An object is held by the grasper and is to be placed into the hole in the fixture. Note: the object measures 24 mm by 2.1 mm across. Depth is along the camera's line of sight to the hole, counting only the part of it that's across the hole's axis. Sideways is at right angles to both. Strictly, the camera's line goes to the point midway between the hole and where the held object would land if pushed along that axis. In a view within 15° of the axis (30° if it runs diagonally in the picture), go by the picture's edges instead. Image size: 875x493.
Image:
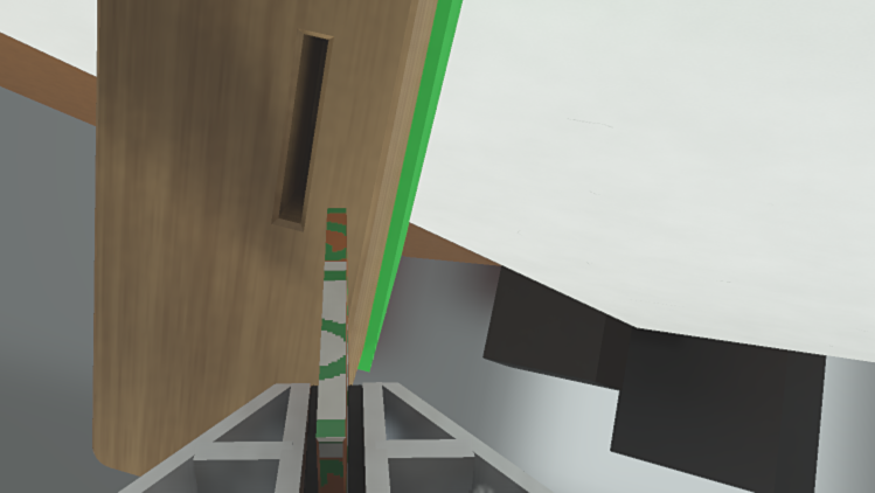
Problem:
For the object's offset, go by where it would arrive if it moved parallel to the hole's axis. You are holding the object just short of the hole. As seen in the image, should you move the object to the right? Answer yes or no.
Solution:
No

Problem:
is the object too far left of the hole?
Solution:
no

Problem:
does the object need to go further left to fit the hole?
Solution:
yes

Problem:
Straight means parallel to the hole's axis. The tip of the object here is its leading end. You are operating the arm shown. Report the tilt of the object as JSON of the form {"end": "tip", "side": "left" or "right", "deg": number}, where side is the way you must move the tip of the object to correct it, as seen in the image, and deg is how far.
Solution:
{"end": "tip", "side": "right", "deg": 12}

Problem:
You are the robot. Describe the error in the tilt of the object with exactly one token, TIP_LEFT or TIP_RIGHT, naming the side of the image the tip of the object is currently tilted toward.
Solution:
TIP_LEFT

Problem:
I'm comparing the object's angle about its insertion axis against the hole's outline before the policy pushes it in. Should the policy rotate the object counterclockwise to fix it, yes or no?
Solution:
No.

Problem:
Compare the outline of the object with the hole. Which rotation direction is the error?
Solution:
Counterclockwise

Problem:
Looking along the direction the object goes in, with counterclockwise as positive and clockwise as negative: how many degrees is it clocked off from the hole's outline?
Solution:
10°

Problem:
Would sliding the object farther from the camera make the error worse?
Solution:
Yes

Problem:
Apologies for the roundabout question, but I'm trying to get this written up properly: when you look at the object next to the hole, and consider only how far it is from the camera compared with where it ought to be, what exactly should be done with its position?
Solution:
Move it closer to the camera
